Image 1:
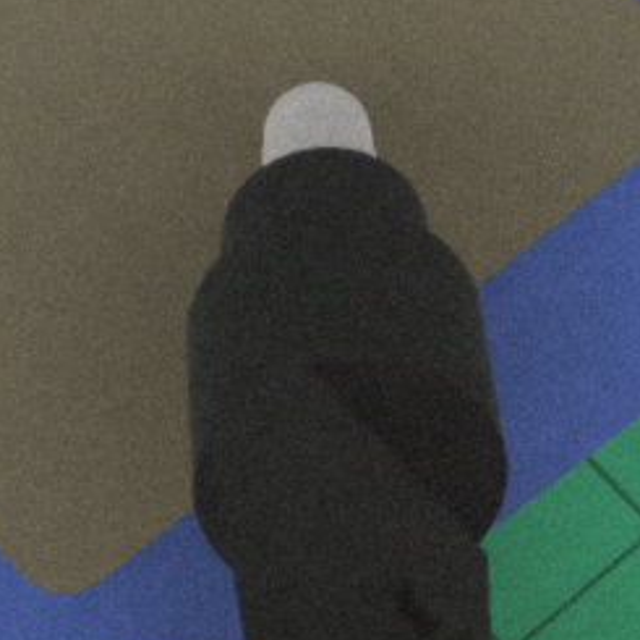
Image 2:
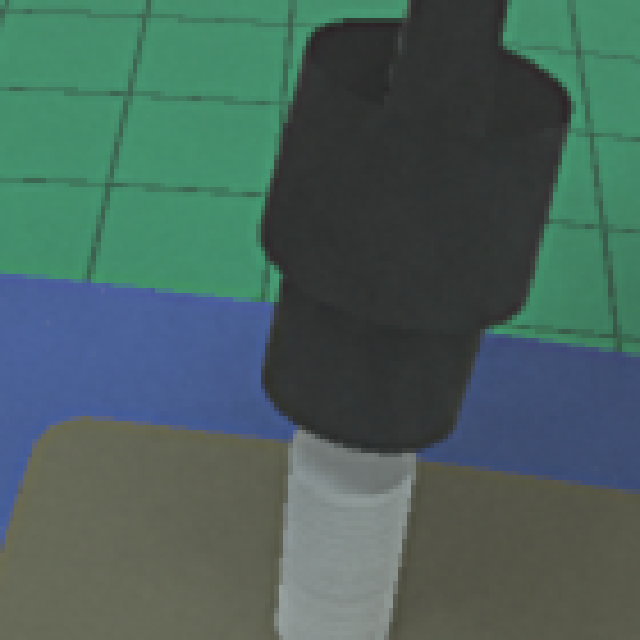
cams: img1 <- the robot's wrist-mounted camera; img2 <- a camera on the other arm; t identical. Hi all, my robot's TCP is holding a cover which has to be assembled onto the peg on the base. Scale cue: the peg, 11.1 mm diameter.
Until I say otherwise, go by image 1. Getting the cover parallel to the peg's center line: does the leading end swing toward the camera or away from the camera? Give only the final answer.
away
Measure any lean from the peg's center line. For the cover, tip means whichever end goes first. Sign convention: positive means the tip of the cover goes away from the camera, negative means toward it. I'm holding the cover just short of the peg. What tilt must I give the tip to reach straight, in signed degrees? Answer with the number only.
13
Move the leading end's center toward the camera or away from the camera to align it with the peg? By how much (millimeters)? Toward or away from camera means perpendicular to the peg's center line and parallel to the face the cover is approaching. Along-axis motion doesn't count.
away, 0.2 mm
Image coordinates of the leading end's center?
(324, 235)
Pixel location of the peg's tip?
(323, 210)
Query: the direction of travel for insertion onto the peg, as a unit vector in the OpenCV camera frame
[-0.07, -0.22, 0.97]
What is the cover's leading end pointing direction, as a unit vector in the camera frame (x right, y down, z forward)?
[-0.10, -0.43, 0.90]
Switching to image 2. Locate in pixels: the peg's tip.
(354, 450)
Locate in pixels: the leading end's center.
(359, 395)
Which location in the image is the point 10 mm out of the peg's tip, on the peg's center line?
(363, 367)
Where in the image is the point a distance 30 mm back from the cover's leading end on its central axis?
(440, 75)
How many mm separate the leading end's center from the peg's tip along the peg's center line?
6.9 mm
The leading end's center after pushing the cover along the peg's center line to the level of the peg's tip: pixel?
(352, 451)
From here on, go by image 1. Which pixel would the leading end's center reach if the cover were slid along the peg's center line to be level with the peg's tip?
(322, 208)
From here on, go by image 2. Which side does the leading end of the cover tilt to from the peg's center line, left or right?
left
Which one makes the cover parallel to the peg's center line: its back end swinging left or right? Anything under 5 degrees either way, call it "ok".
left
